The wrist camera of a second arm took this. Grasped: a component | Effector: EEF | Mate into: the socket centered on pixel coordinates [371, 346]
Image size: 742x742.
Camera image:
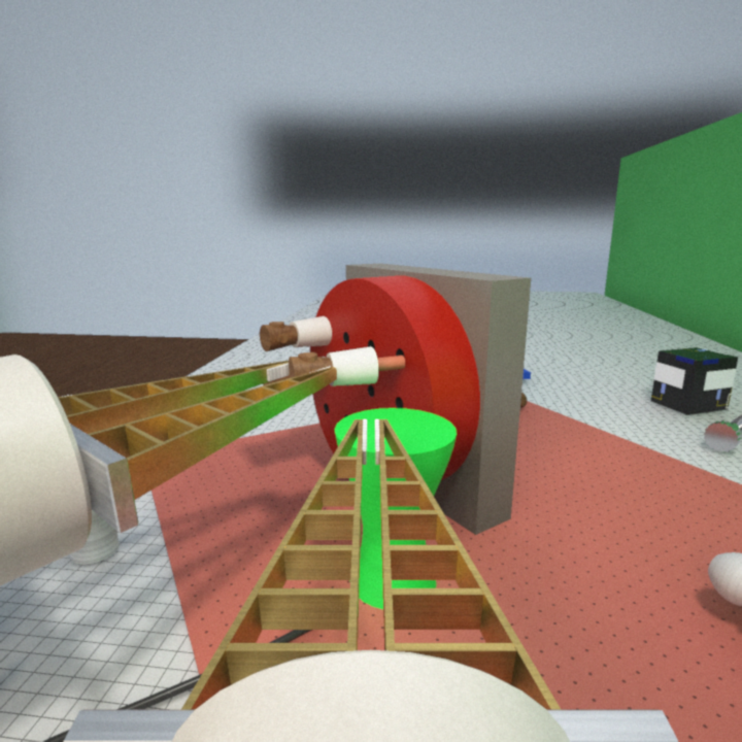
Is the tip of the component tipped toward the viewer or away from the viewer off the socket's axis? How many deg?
toward, 15°

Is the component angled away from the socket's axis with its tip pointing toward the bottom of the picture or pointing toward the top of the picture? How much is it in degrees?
down, 4°

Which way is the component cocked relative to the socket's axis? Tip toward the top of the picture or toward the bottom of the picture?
down
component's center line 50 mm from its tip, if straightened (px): (320, 376)
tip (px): (402, 361)
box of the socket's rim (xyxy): [367, 339, 374, 352]
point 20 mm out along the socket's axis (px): (341, 350)
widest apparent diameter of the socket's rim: 13 px
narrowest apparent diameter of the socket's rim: 7 px
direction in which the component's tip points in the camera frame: [0.94, -0.10, 0.31]

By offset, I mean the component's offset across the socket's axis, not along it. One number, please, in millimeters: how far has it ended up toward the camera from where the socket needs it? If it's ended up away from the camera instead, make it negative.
+29.2 mm

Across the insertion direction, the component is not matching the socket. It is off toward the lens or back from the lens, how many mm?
Toward the lens, 29.2 mm.
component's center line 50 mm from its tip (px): (311, 371)
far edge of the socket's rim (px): (367, 346)
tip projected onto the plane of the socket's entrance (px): (404, 361)

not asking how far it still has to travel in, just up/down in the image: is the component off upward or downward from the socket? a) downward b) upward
a
